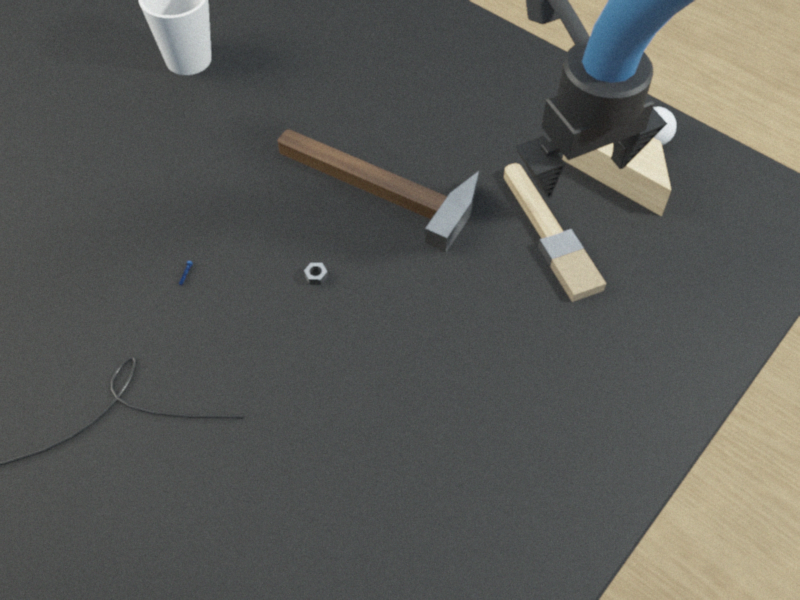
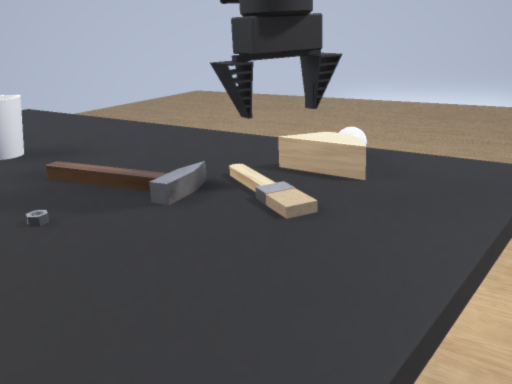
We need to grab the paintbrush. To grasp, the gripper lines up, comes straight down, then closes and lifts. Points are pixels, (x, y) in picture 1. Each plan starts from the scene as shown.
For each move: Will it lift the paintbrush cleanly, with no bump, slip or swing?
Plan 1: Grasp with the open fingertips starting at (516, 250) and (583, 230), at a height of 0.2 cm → Yes.
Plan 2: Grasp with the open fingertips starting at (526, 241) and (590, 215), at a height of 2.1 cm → No.
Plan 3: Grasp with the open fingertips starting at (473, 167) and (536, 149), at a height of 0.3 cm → No.
